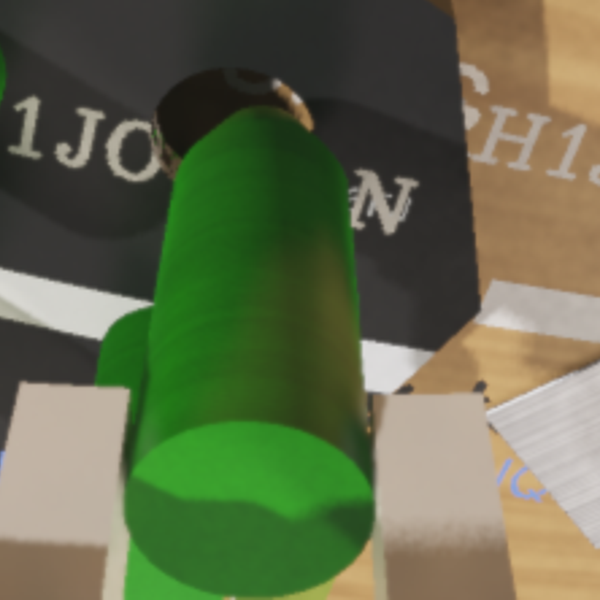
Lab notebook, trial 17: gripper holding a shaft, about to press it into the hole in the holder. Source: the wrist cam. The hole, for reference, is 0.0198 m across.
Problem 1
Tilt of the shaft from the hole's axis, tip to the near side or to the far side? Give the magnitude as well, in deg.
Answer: 7° to the far side
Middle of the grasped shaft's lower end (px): (263, 150)
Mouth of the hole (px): (232, 138)
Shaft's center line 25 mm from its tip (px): (258, 263)
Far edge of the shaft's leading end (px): (260, 193)
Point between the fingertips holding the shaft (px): (251, 423)
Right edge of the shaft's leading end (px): (312, 153)
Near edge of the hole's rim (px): (236, 67)
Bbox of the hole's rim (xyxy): [150, 68, 313, 203]
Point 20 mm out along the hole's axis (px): (224, 241)
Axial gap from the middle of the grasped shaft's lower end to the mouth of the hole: 2.0 mm
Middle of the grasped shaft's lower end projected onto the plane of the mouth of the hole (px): (263, 141)
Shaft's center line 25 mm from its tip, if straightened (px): (257, 286)
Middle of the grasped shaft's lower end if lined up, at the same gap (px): (231, 147)
